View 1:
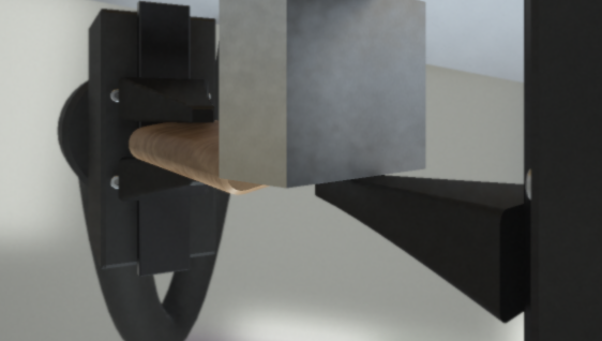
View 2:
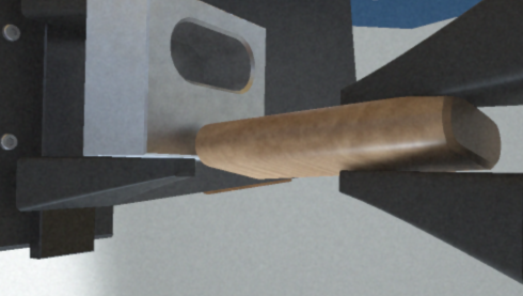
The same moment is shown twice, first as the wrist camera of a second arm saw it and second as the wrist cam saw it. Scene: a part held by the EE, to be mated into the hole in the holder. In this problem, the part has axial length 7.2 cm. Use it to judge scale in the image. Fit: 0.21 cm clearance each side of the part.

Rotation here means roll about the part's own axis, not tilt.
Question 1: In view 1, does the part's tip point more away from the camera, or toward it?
toward
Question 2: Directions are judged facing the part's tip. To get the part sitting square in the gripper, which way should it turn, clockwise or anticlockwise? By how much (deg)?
11° clockwise
